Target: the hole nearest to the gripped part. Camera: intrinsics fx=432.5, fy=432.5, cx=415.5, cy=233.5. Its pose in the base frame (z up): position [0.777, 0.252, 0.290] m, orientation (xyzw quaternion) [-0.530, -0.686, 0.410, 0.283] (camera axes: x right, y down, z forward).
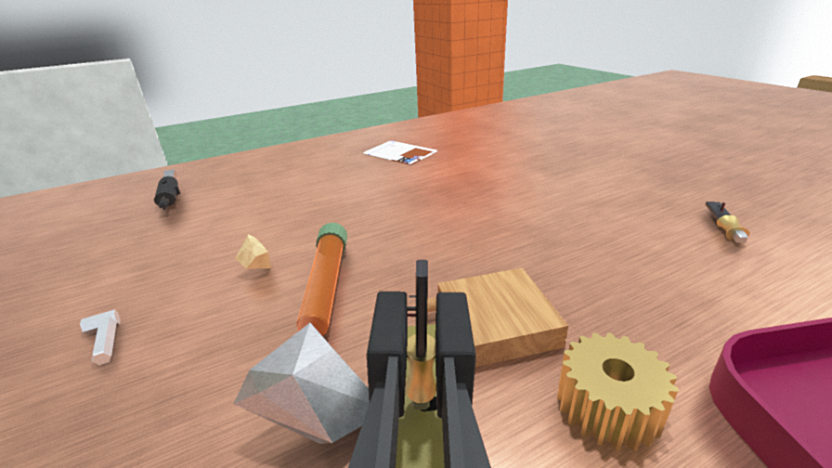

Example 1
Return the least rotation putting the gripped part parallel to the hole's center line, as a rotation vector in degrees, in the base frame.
[1, 6, 0]
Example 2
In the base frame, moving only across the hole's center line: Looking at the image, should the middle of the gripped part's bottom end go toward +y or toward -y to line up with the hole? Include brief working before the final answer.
Move to the right ≈ 2.8 mm, along [-0.31, 0.95, 0.00]
Move further from the camera ≈ 2.2 mm, along [-0.95, -0.31, 0.00]
y: 2.8 × 0.95 + 2.2 × -0.31 = 2.0 mm
Final answer: +y
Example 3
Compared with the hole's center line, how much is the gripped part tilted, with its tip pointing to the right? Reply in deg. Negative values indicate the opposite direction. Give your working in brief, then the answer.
Tip at (420, 404)
50 mm back along its center line: (421, 278)
If it were straight, that would be at (413, 287)
The difference has a component of 9.0 px to the right
At about 3.47 px/mm, that's 9.0 / 3.47 = 2.6 mm
Its rear end leans asin(2.6 / 50) = 3° that way, so its tip points to the left
Final answer: -3
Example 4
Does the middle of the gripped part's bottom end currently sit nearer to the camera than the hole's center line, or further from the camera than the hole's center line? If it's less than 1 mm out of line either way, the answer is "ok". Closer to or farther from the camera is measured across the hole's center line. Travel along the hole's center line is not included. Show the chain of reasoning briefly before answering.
Tip at (420, 404), hole at (428, 403)
Gap along the axis ≈ 2.6 mm
Pushed straight in, it lands at (420, 409)
Its miss has a component of 5.5 px nearer to the camera
Scale that way ≈ 2.44 px/mm
Offset = 5.5 / 2.44 = 2.3 mm
Final answer: Nearer
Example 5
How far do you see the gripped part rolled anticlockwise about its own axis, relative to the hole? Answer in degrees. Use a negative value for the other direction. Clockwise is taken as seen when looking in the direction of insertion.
-4
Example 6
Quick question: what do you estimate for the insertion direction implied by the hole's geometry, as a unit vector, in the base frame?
[0.00, 0.00, -1.00]
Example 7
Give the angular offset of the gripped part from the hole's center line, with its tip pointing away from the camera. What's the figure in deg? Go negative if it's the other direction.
-5
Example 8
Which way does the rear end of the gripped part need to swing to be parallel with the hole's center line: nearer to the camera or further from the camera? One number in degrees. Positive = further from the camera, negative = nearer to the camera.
-5
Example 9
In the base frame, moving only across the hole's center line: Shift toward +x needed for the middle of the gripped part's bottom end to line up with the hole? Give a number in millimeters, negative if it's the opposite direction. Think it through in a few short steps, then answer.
Move to the right ≈ 2.8 mm, along [-0.31, 0.95, 0.00]
Move further from the camera ≈ 2.2 mm, along [-0.95, -0.31, 0.00]
x: 2.8 × -0.31 + 2.2 × -0.95 = -3.0 mm
Final answer: -3.0
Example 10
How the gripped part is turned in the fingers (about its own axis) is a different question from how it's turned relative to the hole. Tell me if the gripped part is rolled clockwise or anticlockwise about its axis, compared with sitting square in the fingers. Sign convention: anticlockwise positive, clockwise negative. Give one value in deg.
0
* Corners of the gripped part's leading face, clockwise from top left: (414, 399), (427, 399), (427, 409), (414, 409)
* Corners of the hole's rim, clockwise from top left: (419, 396), (436, 395), (438, 410), (420, 412)
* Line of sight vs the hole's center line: 38°
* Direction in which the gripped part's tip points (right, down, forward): [0.00, 0.90, 0.43]
